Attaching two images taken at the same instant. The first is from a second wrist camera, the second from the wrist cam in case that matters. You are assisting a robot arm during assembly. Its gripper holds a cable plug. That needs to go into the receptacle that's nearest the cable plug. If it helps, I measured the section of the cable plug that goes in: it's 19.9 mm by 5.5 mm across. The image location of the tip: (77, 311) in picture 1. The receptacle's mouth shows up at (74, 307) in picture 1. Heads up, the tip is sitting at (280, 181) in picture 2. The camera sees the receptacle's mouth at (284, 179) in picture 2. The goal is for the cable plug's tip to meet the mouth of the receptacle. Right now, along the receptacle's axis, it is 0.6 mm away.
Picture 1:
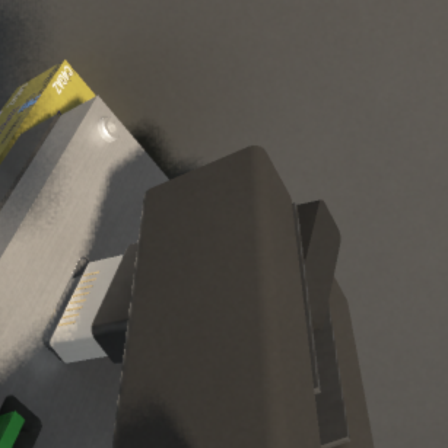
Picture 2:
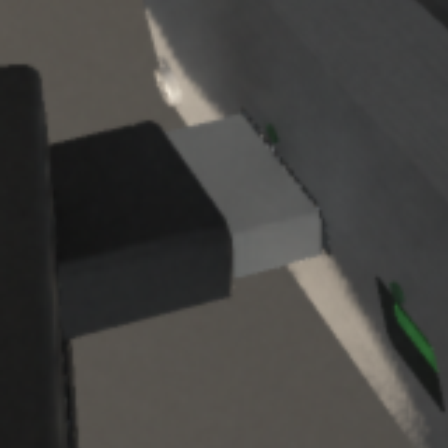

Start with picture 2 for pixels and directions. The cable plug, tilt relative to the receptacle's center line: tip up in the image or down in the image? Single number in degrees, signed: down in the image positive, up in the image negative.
+6
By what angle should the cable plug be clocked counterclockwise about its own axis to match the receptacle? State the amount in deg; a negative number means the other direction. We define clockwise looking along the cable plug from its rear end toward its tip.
0
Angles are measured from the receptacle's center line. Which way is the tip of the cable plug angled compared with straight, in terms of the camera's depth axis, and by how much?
Away from the camera, 6°
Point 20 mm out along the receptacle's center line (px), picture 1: (161, 273)
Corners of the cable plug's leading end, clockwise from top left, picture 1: (88, 261), (104, 282), (65, 365), (47, 343)
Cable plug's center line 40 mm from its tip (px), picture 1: (284, 269)
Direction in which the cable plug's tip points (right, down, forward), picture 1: [-0.87, 0.21, 0.45]
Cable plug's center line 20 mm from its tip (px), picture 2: (92, 228)
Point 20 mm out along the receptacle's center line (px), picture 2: (102, 249)
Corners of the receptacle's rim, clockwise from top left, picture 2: (240, 106), (321, 210), (332, 259), (251, 152)
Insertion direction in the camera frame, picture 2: [0.94, -0.34, 0.10]
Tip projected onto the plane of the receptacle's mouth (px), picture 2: (286, 179)
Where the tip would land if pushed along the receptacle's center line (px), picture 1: (74, 312)
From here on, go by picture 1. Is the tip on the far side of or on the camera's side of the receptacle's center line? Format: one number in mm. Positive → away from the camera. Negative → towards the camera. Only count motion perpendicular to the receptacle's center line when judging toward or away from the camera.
-0.3
